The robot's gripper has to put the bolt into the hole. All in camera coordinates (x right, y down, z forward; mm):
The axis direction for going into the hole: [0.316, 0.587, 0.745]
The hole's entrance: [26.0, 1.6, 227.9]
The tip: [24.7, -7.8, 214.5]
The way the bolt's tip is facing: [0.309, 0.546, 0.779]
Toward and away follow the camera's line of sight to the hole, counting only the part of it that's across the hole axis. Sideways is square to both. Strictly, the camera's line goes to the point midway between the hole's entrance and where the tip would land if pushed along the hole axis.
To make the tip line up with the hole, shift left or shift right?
left
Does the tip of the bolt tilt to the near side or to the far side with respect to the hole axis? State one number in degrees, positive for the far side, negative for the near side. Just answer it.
3
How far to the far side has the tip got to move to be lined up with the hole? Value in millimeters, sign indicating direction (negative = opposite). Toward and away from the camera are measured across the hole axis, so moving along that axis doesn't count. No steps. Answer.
1.7
